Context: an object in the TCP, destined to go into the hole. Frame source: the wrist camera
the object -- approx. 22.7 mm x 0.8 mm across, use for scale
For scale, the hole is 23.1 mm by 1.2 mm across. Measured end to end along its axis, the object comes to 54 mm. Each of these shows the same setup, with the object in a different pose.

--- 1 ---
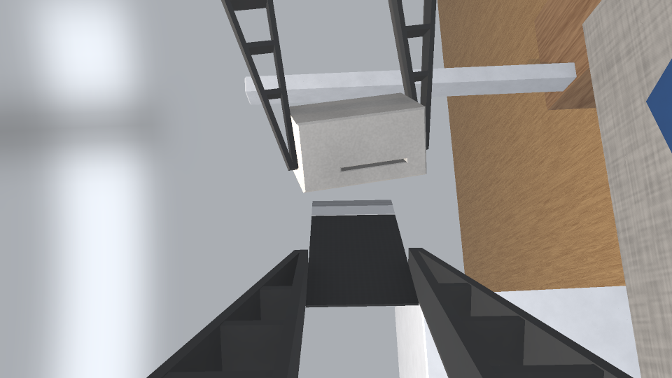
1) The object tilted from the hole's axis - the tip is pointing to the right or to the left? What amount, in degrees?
11.3 deg right

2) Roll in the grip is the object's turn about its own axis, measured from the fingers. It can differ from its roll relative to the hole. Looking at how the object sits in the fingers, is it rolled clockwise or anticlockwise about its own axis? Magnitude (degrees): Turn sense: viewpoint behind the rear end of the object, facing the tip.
0.0 deg

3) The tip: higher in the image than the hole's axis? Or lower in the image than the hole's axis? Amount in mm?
0.8 mm lower

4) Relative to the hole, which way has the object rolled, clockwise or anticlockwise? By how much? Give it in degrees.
3.8 deg clockwise

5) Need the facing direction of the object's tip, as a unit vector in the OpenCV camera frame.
[-0.01, -0.37, 0.93]

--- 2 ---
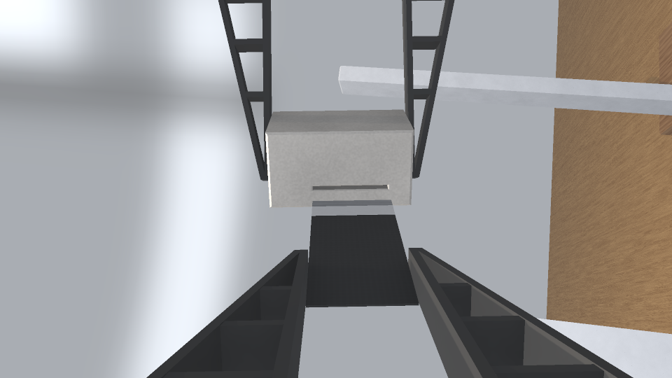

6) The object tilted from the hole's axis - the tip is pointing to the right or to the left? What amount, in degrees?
0.0 deg

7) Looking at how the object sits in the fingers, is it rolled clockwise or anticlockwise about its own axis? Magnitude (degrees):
0.0 deg

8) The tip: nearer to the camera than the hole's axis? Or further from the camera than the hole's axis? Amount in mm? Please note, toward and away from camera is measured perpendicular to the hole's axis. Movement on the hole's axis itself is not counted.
0.0 mm

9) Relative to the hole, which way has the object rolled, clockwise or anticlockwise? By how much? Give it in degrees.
0.0 deg

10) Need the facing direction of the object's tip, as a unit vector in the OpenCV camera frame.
[-0.01, -0.37, 0.93]

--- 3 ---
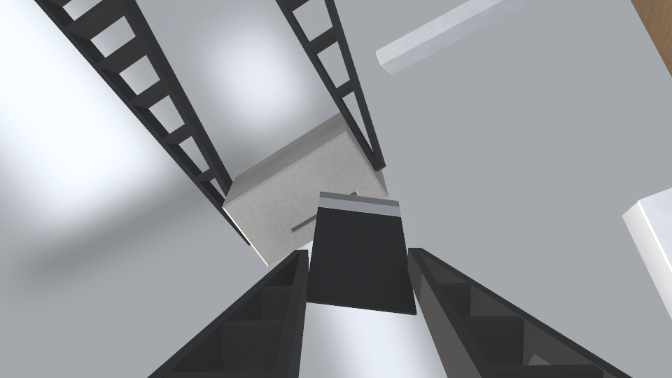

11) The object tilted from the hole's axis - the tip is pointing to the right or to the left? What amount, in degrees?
2.7 deg right

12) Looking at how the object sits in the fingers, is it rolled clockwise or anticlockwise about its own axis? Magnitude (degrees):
7.6 deg clockwise

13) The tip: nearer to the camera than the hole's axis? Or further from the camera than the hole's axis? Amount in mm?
6.6 mm nearer

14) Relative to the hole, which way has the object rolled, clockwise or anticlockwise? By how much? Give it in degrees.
39.3 deg clockwise

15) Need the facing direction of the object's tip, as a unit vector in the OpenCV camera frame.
[0.03, -0.40, 0.92]

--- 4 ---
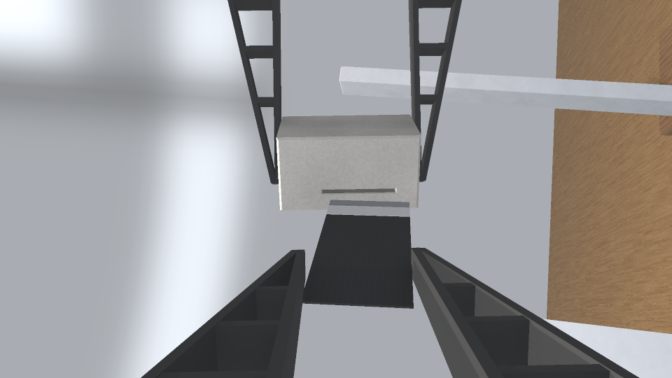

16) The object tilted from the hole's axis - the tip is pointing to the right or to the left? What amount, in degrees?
6.6 deg right

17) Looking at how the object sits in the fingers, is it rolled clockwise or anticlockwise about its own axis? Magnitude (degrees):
0.0 deg

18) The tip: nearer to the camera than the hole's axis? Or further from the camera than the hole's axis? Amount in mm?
2.1 mm nearer

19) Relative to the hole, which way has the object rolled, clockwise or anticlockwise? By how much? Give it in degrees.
0.0 deg

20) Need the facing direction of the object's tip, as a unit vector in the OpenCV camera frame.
[0.10, -0.36, 0.93]
